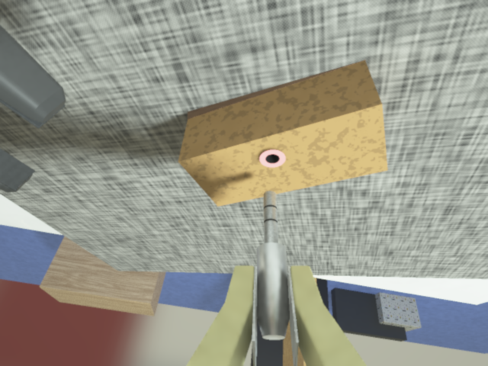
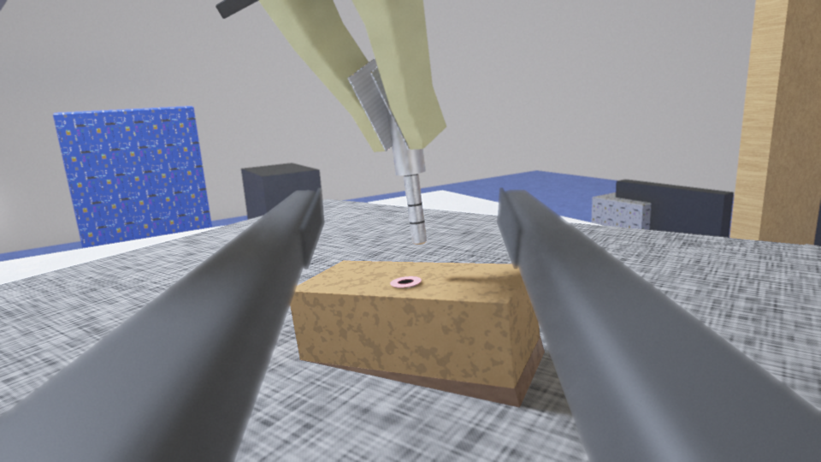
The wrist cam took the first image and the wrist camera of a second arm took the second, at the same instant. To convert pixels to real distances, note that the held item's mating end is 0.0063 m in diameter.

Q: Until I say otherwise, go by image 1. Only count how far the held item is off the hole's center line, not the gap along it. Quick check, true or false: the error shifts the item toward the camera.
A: False
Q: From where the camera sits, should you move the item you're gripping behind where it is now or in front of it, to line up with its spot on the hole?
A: In front
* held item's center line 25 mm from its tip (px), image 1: [271, 238]
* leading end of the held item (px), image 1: [269, 193]
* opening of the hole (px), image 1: [272, 158]
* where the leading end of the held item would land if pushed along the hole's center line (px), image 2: [423, 275]
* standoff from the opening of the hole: 14.3 mm
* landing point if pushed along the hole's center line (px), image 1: [269, 171]
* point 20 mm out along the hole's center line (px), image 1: [273, 191]
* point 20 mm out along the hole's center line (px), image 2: [399, 235]
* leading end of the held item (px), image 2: [420, 243]
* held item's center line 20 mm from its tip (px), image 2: [413, 196]
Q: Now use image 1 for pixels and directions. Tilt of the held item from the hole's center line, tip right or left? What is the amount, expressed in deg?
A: 0°
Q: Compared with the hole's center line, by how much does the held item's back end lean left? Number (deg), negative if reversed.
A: 0
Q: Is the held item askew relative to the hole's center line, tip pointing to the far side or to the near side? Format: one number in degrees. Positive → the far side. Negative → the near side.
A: 0
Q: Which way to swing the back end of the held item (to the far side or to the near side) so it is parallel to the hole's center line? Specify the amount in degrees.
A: 0°
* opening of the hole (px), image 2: [405, 281]
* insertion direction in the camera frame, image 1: [0.04, -0.79, 0.61]
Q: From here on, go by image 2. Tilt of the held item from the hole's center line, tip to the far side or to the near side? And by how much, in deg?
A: 0°
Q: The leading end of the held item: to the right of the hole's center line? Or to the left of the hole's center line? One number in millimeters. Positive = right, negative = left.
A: 7.9
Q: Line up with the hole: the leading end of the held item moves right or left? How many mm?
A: 7.9 mm left
